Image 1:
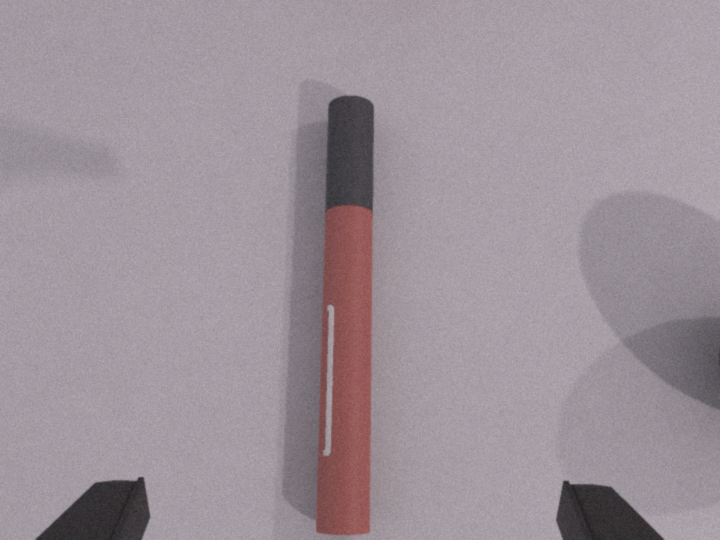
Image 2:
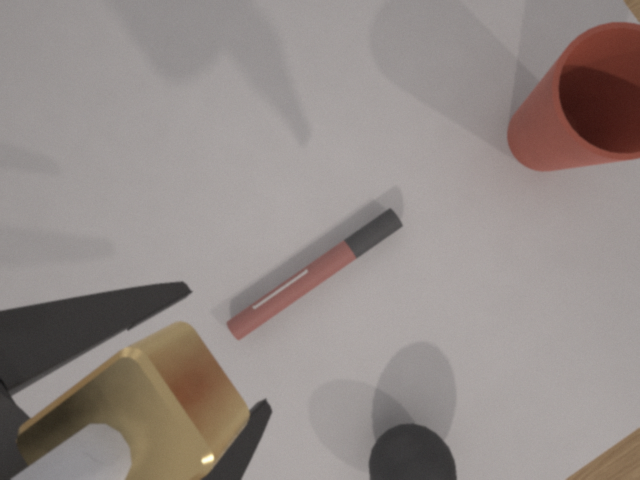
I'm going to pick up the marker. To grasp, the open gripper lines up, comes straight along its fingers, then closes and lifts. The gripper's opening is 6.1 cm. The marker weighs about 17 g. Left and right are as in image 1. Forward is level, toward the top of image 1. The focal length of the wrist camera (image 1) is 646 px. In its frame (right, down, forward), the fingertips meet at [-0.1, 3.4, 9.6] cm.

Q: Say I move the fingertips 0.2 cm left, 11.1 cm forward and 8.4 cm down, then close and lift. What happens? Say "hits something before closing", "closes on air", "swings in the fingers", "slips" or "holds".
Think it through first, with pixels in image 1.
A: Open fingertips: [251, 107] and [442, 110]
Their height above the table: 2.8 cm
Way in: clear.
Between the pads: nothing. They close 1.2 cm short of it.
Answer: closes on air

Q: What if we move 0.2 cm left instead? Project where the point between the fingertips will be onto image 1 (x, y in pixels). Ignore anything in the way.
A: [339, 498]

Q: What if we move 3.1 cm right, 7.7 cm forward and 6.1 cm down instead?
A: [468, 178]

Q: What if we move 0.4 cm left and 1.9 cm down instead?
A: [329, 490]
